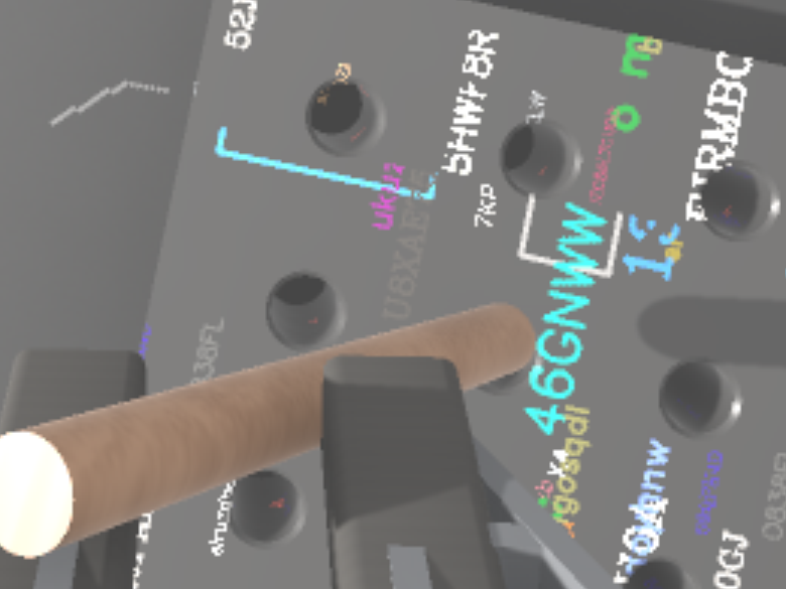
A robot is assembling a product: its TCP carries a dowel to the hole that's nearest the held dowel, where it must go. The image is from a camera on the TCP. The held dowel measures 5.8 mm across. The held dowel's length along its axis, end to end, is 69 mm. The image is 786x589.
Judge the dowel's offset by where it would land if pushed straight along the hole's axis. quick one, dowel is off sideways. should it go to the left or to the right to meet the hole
to the right
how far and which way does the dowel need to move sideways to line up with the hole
1.9 mm right
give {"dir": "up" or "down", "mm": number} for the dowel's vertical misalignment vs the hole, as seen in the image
{"dir": "up", "mm": 4.0}
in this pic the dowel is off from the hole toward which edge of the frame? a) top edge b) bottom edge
a
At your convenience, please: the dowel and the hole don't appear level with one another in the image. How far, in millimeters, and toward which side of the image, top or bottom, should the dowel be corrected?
Toward the bottom, 4.0 mm
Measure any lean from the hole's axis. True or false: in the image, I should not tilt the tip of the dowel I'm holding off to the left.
False
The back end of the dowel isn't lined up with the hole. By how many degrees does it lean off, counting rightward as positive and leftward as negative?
-29°
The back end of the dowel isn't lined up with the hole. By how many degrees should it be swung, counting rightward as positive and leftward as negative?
+29°
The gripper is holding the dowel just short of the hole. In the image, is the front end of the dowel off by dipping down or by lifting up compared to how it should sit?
down
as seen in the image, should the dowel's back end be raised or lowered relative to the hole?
it should be lowered.
